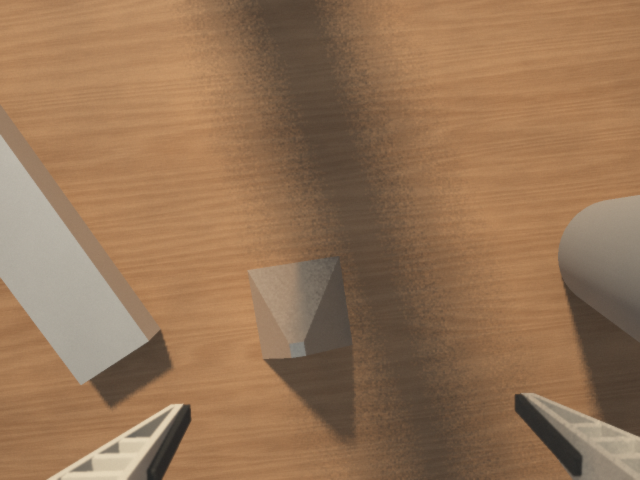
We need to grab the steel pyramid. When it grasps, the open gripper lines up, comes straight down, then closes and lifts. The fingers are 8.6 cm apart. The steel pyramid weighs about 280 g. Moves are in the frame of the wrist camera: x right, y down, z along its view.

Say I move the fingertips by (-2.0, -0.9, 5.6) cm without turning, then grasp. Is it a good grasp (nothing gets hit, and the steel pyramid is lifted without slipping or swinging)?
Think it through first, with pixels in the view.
Open fingertips: (175, 338) and (404, 331)
Their height above the table: 3.5 cm
Way in: clear.
The fingers overlap it by 2.1 cm from their tips.
Width at the pads: 1.8 cm
Once gripped, the pads press on it about 20° from head-on.
Weight: about 280 g
Center of mass: (299, 317), 0.2 cm horizontally from the middle of where it's gripped
The pads can hold that.
Answer: Yes.

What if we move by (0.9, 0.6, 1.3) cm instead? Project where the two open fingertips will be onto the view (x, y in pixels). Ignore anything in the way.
(234, 418) and (528, 409)

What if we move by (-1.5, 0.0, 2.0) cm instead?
(157, 390) and (439, 381)
